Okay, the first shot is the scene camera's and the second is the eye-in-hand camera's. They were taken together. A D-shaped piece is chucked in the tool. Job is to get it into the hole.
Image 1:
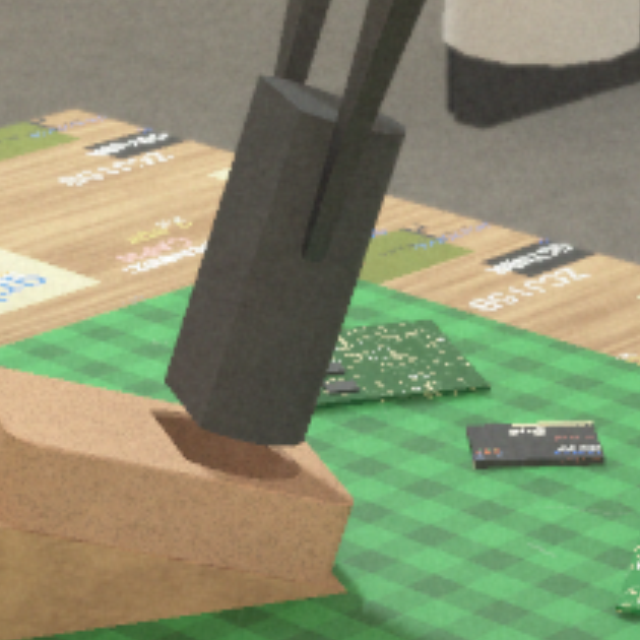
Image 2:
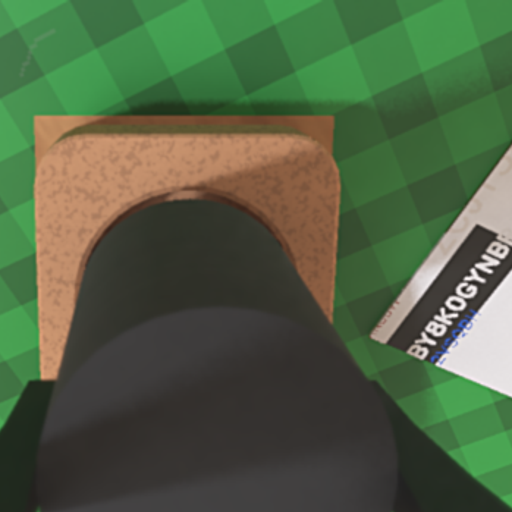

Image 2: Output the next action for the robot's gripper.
It's lined up and straight, so slide it straight in.
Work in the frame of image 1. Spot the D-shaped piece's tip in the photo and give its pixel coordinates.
(225, 413)
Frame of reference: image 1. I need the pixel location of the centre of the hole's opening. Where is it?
(215, 444)
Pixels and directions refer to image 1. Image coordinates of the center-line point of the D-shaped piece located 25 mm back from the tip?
(258, 308)
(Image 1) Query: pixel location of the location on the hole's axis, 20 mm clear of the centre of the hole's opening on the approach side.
(241, 361)
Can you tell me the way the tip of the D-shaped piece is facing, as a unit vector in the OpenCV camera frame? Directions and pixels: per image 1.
[-0.31, 0.90, 0.31]
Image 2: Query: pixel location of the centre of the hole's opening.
(187, 299)
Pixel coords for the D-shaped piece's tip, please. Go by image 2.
(188, 310)
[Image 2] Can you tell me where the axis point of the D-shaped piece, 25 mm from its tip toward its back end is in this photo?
(195, 352)
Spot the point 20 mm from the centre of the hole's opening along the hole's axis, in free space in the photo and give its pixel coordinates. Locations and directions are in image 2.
(192, 330)
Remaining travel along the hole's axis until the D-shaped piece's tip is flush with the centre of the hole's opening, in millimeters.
7 mm
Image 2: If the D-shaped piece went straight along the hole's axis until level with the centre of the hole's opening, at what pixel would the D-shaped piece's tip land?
(186, 299)
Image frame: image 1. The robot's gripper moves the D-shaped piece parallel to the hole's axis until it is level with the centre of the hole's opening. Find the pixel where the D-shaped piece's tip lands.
(215, 444)
